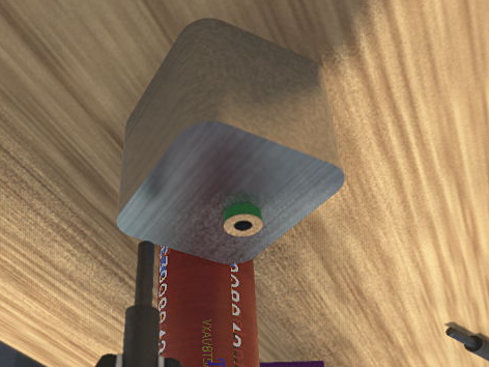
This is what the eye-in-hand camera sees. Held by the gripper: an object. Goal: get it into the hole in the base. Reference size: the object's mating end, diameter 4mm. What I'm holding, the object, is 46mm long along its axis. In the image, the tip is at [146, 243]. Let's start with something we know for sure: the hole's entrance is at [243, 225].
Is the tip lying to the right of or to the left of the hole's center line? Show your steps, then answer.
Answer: Tip at [146, 243], hole at [243, 225]
Gap along the axis ≈ 4.6 mm
Pushed straight in, it lands at [147, 227]
Its miss has a component of 95.7 px left
Scale that way ≈ 4.27 px/mm
Offset = 95.7 / 4.27 = 22.4 mm
Answer: Left
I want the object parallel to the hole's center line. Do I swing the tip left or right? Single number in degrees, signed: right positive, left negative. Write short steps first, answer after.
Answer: Tip at [146, 243]
30 mm back along its center line: [140, 364]
If it were straight, that would be at [140, 364]
The difference has a component of 0.0 px left
At about 4.82 px/mm, that's 0.0 / 4.82 = 0.0 mm
Its tail end leans asin(0.0 / 30) = 0° that way
Answer: 0
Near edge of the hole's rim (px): [243, 220]
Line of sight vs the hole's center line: 55 degrees
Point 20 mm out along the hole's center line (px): [247, 301]
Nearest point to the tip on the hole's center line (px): [244, 241]
